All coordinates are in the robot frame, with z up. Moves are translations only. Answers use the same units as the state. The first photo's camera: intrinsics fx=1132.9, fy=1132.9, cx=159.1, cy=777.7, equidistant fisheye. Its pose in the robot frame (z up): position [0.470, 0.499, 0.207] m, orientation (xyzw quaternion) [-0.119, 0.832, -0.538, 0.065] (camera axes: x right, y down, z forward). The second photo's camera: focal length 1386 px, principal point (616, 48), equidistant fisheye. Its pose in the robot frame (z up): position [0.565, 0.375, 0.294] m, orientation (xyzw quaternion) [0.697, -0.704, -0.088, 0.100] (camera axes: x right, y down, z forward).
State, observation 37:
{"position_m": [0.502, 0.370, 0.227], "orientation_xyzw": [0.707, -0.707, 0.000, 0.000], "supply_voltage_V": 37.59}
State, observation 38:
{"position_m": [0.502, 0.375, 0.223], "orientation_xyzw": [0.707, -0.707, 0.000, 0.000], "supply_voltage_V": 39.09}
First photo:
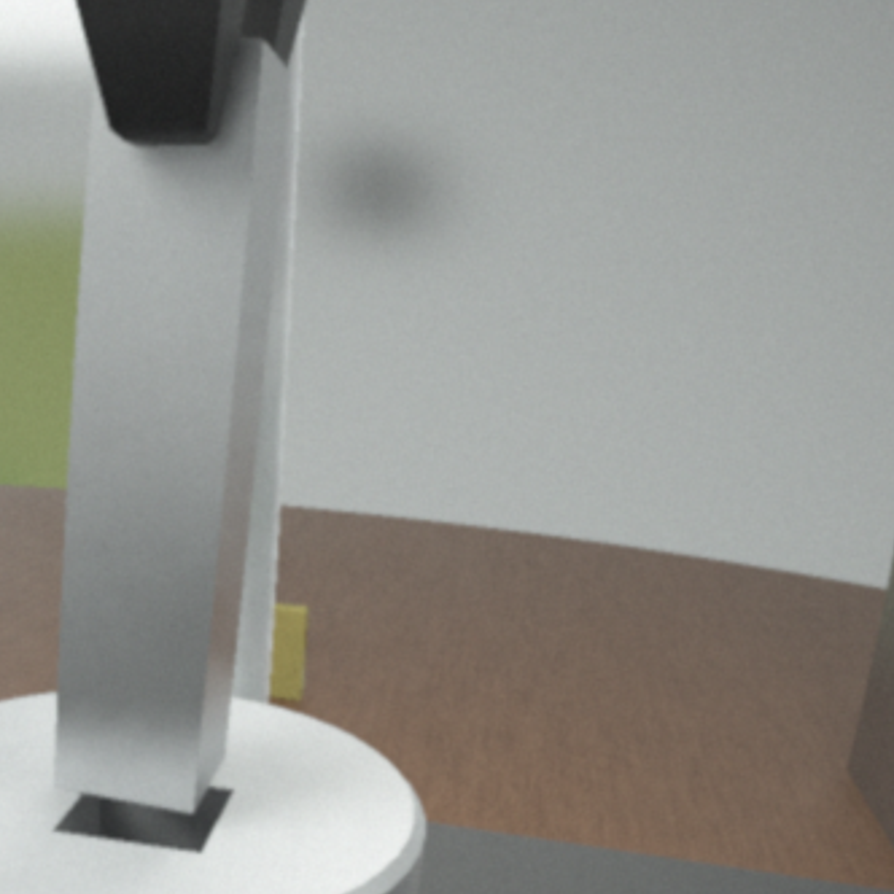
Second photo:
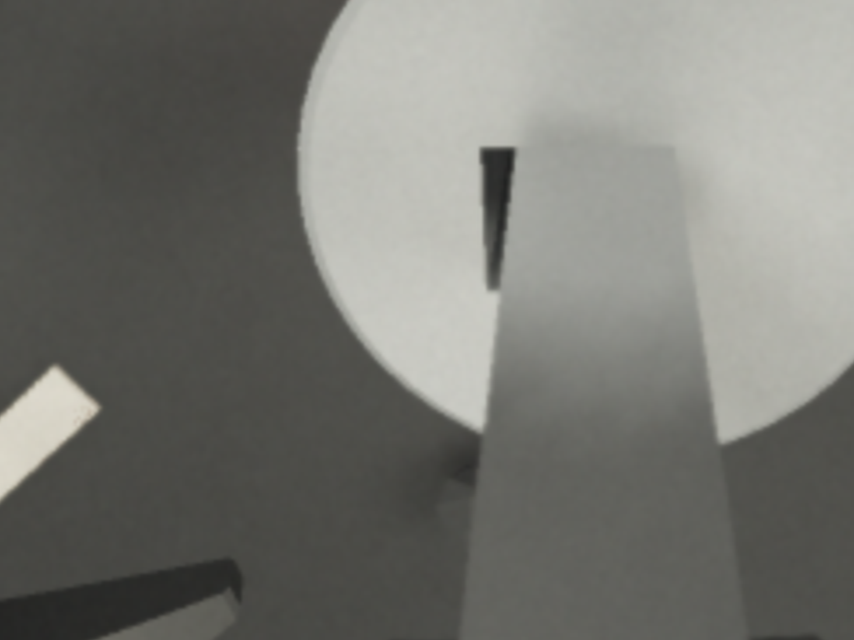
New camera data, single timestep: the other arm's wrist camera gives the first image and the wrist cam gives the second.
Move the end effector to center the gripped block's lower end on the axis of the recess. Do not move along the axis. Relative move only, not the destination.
[-0.002, 0.004, 0.000]
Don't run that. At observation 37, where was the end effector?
[0.502, 0.370, 0.227]
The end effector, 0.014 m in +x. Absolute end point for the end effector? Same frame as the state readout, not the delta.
[0.516, 0.375, 0.223]
